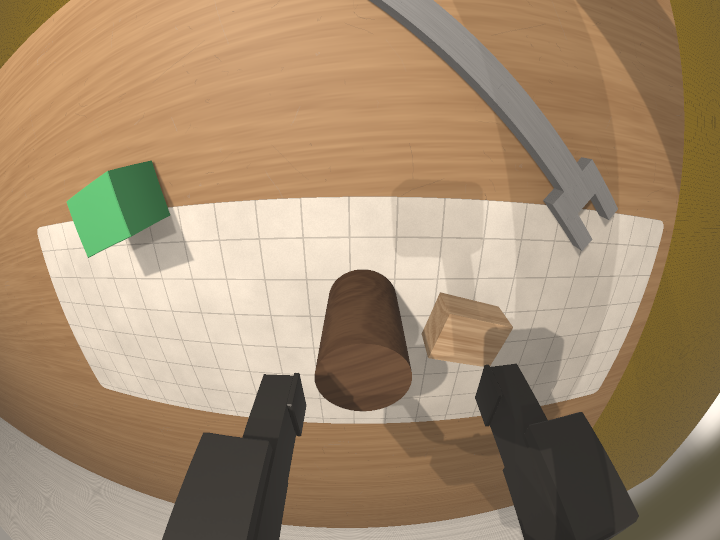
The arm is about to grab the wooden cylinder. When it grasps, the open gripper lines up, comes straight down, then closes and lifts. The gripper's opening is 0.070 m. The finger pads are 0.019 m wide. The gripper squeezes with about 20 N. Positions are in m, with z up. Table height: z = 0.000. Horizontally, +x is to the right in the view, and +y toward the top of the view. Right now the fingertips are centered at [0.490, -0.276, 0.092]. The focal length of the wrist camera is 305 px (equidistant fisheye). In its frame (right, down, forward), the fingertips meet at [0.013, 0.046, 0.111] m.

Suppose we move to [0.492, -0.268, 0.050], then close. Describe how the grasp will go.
It slips out as the fingers close.

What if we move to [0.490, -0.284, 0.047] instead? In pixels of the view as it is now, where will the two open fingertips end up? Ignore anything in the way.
[317, 338] and [450, 333]

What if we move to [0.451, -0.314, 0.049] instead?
[255, 376] and [374, 378]
